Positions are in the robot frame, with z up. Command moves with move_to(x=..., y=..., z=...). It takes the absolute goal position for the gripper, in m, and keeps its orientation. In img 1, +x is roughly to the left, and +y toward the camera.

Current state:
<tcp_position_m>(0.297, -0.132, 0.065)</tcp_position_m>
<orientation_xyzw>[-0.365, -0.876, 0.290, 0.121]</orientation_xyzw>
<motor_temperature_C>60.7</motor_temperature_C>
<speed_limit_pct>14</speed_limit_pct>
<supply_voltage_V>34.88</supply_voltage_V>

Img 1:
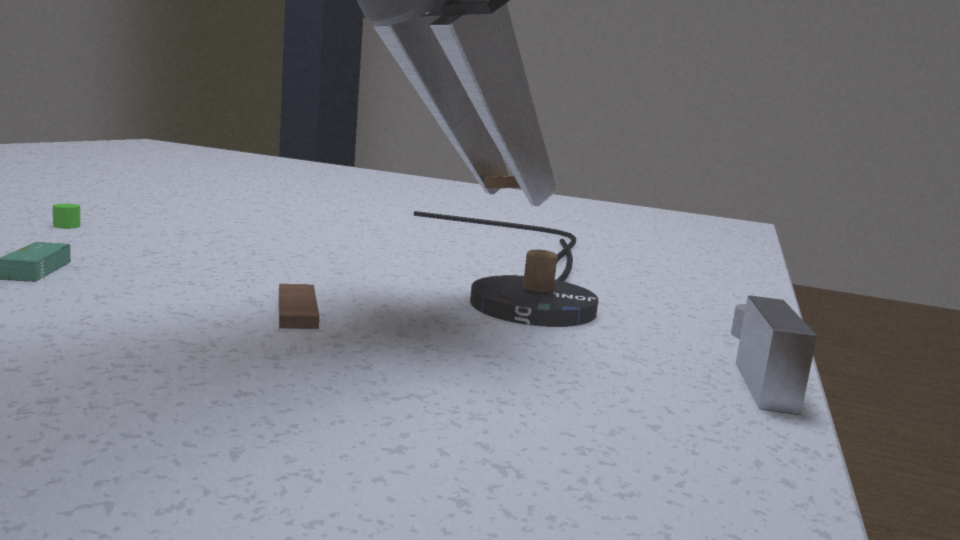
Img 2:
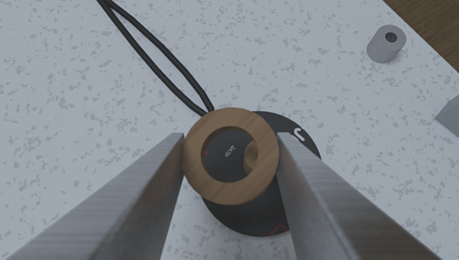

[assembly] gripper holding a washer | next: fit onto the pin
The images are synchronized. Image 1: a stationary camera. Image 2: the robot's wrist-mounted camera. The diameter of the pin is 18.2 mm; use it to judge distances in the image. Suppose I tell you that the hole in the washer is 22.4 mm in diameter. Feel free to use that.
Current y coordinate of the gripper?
-0.132 m
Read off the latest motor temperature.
60.7 C
